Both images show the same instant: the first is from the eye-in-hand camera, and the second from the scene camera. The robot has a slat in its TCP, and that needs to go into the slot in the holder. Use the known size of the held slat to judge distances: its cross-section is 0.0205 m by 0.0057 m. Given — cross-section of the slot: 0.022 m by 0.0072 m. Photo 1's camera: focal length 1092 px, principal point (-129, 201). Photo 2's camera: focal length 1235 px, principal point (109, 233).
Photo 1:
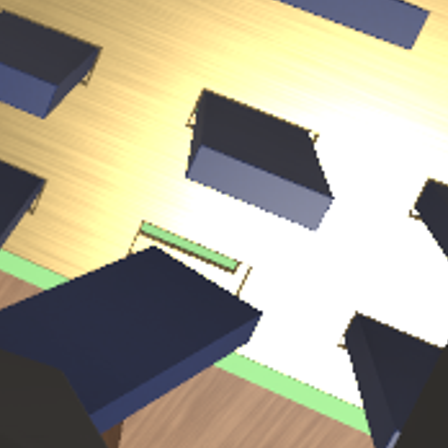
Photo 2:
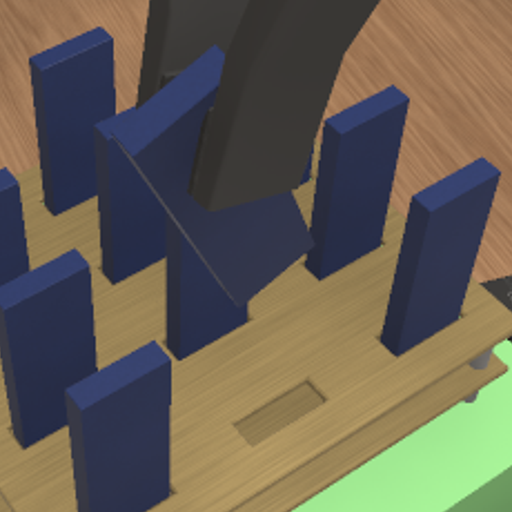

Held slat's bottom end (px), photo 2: (269, 267)

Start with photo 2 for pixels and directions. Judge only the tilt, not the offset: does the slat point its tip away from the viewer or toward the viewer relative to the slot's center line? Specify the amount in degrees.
24° away
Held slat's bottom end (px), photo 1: (201, 291)
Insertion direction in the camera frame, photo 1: [0.30, -0.23, 0.92]
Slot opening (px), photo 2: (280, 410)
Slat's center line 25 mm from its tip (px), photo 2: (246, 228)
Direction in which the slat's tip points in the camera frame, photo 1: [0.69, -0.19, 0.70]
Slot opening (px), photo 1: (188, 261)
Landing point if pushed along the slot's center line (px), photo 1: (206, 223)

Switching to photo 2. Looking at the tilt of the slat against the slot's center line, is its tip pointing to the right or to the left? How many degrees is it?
11° right

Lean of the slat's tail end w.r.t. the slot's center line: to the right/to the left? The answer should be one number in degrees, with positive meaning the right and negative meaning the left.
-11
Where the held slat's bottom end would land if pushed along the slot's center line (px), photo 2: (257, 385)
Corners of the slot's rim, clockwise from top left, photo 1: (144, 222), (249, 268), (233, 299), (129, 254)

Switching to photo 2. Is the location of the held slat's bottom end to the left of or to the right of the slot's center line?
Left

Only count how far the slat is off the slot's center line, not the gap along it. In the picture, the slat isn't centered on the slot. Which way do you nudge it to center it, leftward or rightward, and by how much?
Rightward, 5.9 mm
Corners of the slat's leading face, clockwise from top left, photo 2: (223, 289), (297, 226), (315, 245), (239, 308)

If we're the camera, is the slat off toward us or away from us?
away from us
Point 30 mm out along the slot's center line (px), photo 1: (183, 310)

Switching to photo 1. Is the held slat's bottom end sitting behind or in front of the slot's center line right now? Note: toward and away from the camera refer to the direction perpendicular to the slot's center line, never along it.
In front

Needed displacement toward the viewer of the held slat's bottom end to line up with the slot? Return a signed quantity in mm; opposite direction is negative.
-8.1
